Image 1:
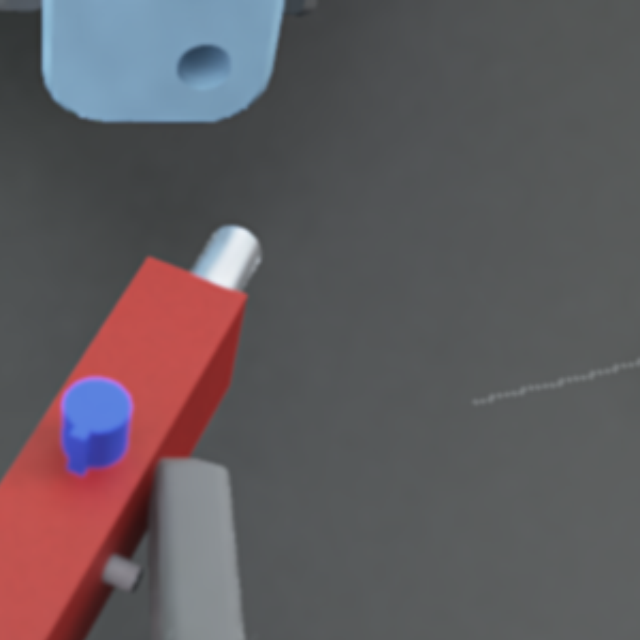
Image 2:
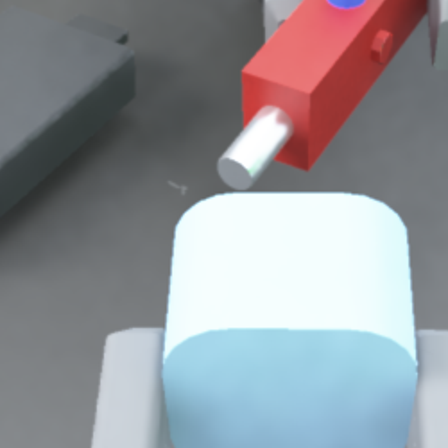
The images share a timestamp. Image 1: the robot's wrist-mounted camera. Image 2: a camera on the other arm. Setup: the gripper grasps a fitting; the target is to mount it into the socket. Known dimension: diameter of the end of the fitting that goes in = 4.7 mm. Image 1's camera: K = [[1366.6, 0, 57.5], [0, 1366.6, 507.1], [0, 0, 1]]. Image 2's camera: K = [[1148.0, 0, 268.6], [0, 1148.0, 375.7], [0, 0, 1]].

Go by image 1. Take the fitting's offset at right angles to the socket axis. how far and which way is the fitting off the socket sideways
1.6 mm right
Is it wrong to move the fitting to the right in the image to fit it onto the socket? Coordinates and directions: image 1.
Yes
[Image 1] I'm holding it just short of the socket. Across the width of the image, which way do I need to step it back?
To the left.
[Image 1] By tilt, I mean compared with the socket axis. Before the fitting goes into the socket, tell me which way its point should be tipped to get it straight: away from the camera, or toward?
Toward
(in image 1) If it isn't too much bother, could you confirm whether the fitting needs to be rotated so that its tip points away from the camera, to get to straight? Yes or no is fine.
No
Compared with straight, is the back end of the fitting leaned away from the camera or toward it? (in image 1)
Toward the camera
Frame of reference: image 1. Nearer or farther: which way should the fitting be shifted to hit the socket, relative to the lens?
Nearer
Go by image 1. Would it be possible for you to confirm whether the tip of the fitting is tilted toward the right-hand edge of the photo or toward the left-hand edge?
It is tilted toward the right-hand edge.
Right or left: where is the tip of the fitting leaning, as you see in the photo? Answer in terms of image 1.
right
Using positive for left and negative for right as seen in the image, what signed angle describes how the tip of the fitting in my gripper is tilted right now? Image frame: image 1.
-27°
